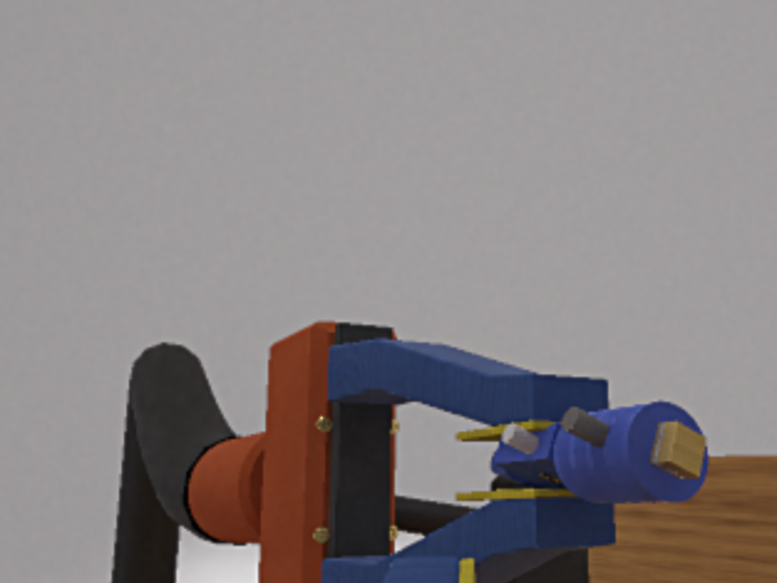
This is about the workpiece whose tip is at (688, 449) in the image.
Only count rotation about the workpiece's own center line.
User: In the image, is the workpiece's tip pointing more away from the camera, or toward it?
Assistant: toward
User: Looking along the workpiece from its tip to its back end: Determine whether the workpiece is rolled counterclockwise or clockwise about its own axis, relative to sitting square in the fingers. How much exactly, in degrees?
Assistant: clockwise, 21 degrees
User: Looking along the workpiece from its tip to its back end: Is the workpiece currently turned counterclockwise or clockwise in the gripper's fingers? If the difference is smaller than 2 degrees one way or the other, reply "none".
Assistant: clockwise
